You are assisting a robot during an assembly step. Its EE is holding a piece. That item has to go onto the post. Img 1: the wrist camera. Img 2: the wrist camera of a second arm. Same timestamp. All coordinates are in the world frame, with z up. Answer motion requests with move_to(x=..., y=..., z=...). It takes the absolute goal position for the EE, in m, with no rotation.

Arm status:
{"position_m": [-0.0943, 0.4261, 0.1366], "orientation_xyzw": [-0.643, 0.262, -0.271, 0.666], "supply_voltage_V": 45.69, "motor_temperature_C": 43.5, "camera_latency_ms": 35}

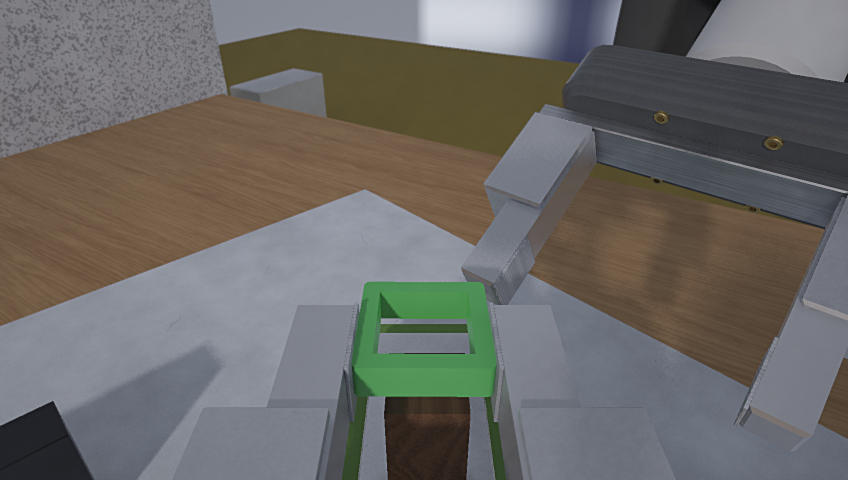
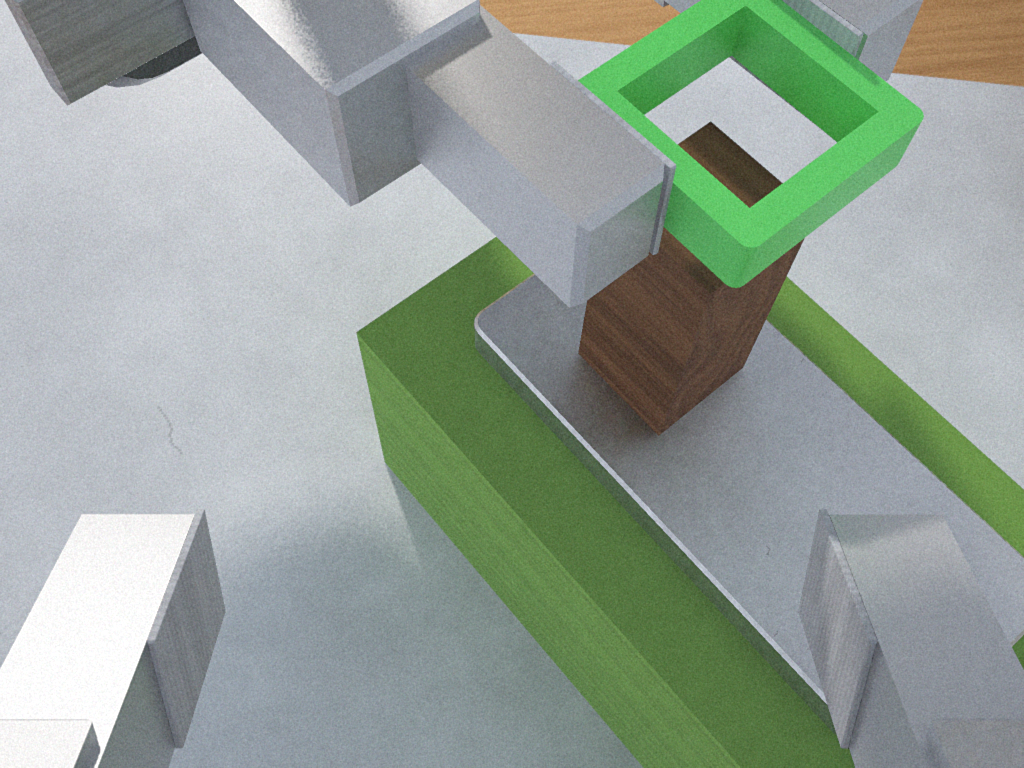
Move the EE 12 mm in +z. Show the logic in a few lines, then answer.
Now at [-0.0943, 0.4261, 0.1366]
Move by [0.0000, 0.0000, 0.0120]
x: -0.0943 + 0.0000 = -0.0943
y: 0.4261 + 0.0000 = 0.4261
z: 0.1366 + 0.0120 = 0.1486
Answer: move_to(x=-0.0943, y=0.4261, z=0.1486)
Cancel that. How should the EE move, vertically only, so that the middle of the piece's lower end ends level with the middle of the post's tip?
move_to(x=-0.0943, y=0.4261, z=0.1251)
